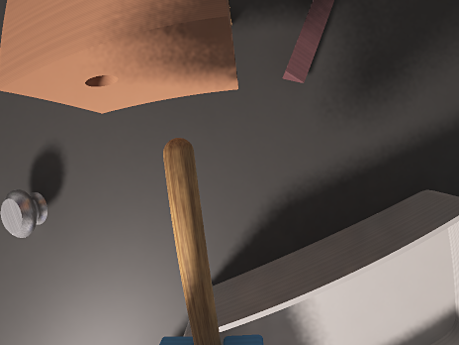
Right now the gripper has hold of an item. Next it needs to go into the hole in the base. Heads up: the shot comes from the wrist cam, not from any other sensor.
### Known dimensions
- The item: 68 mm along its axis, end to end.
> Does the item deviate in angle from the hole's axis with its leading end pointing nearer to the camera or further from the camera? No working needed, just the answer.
Further
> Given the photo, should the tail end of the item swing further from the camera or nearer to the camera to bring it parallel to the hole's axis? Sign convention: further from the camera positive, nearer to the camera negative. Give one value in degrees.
+5
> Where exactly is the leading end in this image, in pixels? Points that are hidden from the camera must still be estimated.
[176, 138]
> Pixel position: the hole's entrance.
[101, 81]
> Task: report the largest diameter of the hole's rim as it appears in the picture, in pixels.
33
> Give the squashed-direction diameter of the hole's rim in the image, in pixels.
11
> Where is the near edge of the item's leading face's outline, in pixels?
[177, 136]
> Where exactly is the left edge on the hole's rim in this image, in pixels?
[85, 84]
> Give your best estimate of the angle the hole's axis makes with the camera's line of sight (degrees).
71
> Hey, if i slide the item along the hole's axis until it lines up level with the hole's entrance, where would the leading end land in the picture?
[170, 67]
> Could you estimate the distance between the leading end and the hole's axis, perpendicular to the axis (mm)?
18
